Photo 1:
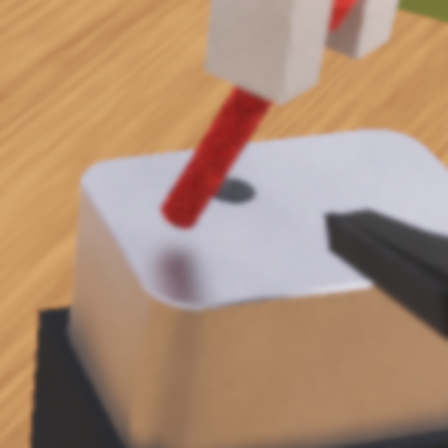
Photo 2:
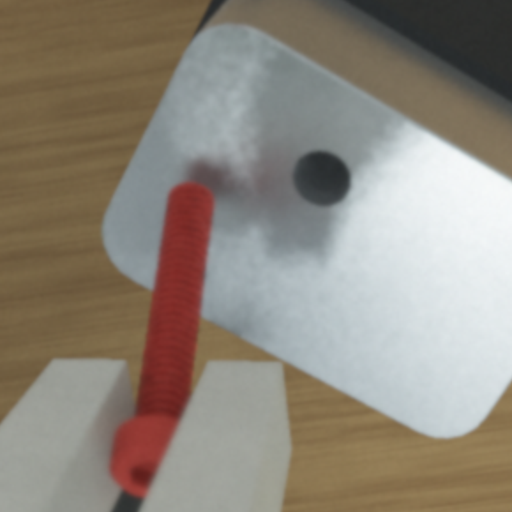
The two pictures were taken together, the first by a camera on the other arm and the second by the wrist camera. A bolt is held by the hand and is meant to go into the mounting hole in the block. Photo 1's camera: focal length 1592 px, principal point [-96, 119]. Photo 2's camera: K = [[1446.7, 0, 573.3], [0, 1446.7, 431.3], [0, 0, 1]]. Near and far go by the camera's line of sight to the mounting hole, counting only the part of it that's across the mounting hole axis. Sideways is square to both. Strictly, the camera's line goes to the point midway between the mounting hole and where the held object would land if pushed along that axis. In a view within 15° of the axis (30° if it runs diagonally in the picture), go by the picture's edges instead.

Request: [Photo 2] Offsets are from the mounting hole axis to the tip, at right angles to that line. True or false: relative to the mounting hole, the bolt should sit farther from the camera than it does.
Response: False
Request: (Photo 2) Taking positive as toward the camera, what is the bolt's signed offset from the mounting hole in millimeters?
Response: -8 mm
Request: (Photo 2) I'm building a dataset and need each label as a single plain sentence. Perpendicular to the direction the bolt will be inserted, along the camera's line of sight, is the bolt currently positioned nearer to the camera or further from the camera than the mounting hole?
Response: It is positioned further from the camera.
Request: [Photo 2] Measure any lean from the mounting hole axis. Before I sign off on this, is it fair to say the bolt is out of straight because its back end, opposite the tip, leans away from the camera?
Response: Yes
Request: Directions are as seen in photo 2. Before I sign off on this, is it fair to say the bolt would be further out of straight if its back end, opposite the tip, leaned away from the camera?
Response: Yes
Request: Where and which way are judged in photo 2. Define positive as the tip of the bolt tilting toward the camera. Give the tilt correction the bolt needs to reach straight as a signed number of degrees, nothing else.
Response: -15.0
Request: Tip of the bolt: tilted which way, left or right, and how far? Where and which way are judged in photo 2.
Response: 14.5° to the left
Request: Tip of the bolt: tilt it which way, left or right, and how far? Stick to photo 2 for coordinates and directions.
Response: 14.5° to the right
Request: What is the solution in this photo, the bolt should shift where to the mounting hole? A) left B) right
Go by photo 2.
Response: B
